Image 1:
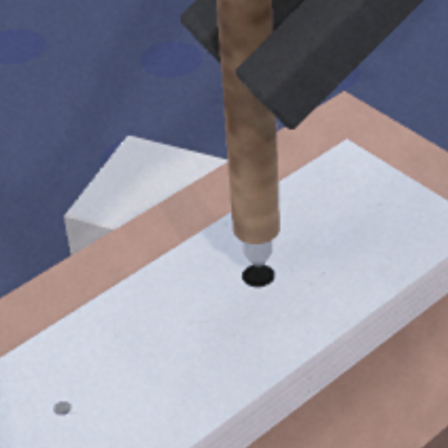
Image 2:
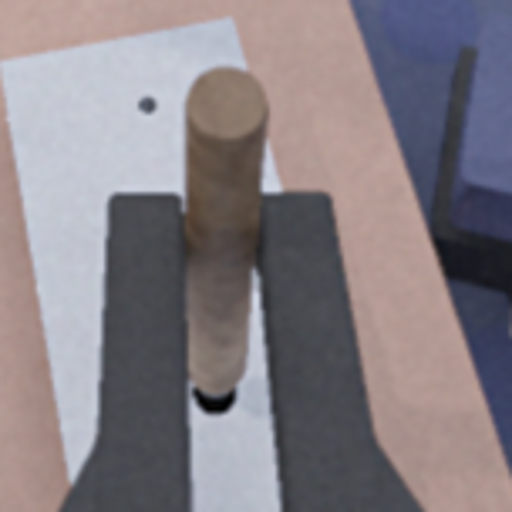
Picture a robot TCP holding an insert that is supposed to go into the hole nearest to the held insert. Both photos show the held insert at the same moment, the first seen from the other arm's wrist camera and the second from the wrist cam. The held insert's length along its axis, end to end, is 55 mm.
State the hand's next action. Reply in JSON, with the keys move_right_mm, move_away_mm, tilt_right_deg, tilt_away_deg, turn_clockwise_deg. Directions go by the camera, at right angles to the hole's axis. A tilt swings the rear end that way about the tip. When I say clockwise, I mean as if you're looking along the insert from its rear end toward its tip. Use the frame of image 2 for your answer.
{"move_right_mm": 0.0, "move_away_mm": 0.1, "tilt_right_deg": 0, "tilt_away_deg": 0, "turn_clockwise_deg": 0}
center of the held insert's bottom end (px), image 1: (258, 261)
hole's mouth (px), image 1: (258, 275)
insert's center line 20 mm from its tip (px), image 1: (251, 139)
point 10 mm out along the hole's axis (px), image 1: (255, 218)
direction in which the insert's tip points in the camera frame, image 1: [-0.03, 0.70, 0.71]
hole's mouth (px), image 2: (214, 392)
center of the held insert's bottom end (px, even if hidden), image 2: (214, 384)
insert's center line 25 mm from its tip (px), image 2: (219, 275)
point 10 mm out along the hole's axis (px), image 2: (216, 353)
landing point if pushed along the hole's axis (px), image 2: (214, 393)
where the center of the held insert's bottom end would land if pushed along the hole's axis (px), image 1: (259, 275)
